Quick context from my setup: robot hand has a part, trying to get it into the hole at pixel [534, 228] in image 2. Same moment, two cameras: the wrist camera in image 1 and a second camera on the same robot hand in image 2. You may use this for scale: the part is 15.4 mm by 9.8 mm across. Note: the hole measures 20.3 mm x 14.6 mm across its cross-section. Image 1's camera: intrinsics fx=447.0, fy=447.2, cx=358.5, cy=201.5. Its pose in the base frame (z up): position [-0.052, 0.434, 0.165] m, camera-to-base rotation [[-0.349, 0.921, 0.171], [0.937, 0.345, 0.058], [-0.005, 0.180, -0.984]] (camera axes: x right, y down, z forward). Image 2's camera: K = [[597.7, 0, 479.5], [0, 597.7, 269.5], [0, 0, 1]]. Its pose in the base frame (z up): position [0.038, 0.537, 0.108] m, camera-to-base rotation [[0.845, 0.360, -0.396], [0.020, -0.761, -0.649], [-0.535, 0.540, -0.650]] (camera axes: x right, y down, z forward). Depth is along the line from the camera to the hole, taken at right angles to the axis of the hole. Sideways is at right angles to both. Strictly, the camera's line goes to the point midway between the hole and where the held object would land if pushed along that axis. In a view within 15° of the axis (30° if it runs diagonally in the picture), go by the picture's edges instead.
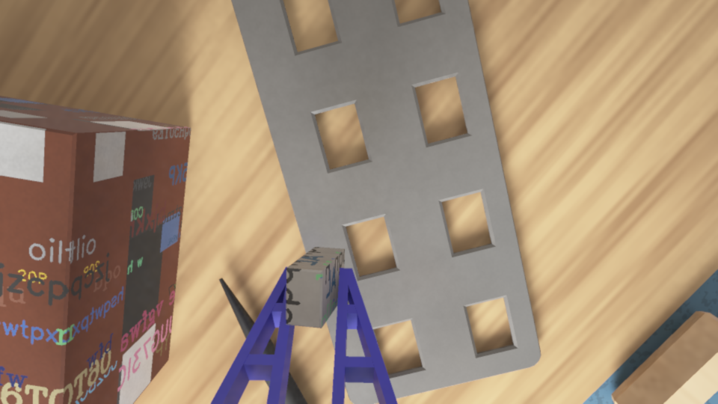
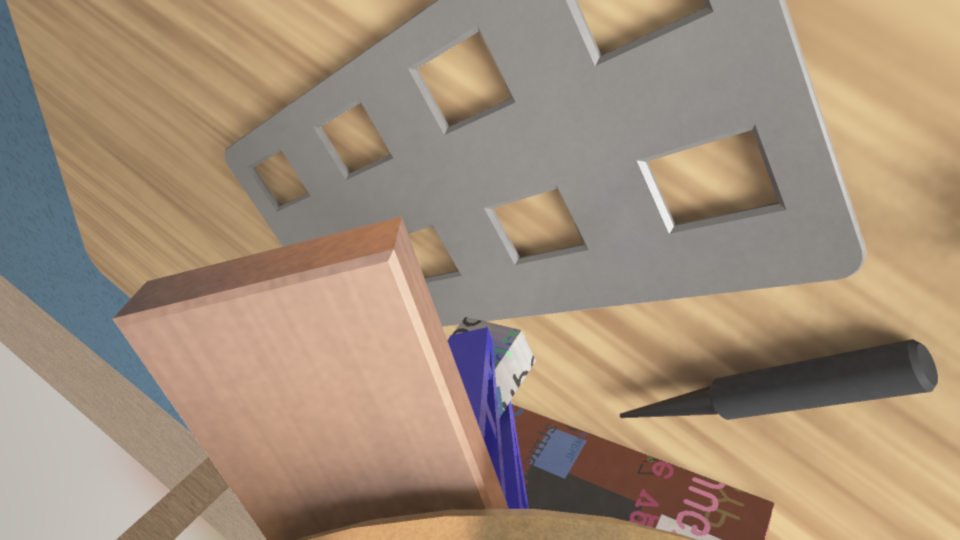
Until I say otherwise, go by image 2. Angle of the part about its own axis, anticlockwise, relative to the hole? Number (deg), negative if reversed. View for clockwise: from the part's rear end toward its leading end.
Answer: -16
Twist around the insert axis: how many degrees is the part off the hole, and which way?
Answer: 16°, clockwise
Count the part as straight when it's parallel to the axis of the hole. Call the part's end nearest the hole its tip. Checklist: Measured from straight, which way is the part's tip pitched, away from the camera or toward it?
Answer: The tip is pitched 10° toward the camera.
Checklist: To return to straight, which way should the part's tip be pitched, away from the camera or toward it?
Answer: The tip should be pitched 10° away from the camera.
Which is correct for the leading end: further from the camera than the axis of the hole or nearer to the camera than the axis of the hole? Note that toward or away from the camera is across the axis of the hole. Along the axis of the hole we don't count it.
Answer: Further
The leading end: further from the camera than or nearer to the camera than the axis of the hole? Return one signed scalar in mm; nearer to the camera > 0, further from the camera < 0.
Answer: -9
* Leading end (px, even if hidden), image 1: (329, 271)
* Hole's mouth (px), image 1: (371, 247)
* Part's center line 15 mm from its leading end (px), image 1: (316, 284)
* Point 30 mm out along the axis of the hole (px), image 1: (373, 275)
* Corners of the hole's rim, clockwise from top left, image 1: (345, 227), (383, 217), (397, 268), (359, 277)
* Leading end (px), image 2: (501, 337)
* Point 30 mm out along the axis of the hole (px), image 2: (463, 301)
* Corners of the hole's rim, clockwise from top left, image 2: (488, 210), (554, 190), (582, 246), (516, 260)
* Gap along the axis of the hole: 24 mm
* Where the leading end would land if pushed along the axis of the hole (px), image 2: (550, 277)
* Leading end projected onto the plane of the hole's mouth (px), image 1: (334, 250)
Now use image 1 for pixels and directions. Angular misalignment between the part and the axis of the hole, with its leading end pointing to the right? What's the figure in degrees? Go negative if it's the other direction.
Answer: 11
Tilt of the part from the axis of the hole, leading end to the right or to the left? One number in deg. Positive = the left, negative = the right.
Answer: -11
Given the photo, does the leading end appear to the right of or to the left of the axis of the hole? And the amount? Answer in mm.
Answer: 14 mm left
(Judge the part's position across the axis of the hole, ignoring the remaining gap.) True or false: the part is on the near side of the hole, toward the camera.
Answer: False
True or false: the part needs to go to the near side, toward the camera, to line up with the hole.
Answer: True
